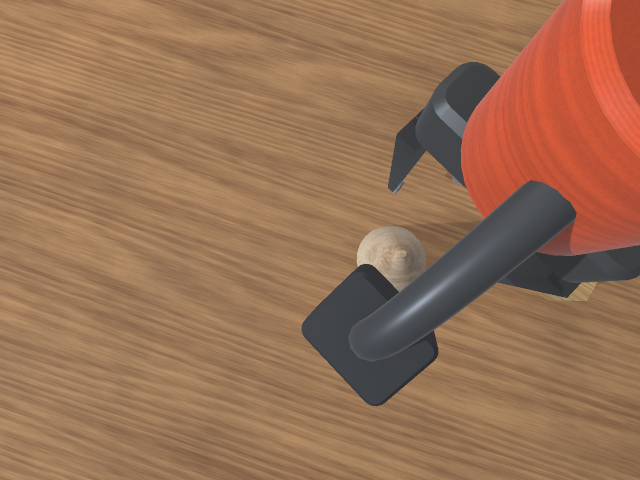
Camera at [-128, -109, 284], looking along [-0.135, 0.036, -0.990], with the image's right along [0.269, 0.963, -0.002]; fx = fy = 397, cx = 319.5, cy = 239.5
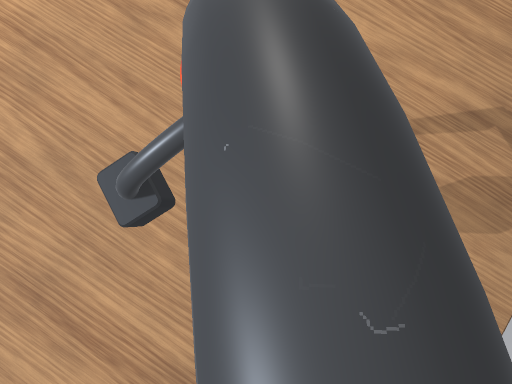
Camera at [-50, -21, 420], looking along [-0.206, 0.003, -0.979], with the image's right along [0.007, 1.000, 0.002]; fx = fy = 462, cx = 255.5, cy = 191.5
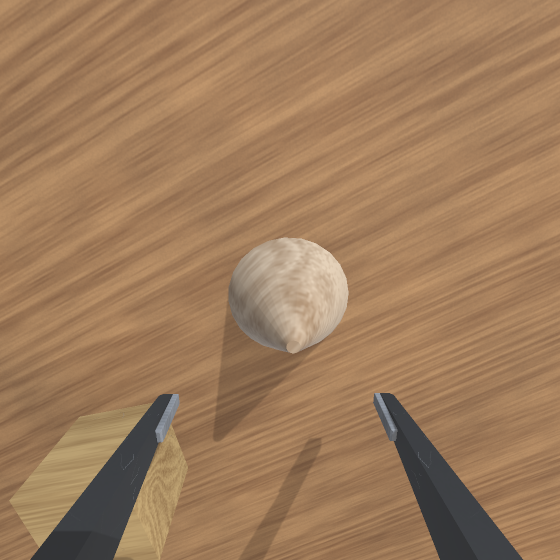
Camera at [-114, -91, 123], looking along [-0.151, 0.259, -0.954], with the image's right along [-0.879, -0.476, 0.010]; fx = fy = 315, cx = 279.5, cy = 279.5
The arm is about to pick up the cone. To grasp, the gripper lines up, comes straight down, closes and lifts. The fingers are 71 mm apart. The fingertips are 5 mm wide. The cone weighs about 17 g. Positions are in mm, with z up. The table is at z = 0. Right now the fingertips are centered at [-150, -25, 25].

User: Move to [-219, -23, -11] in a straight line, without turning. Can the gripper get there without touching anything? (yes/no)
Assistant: no
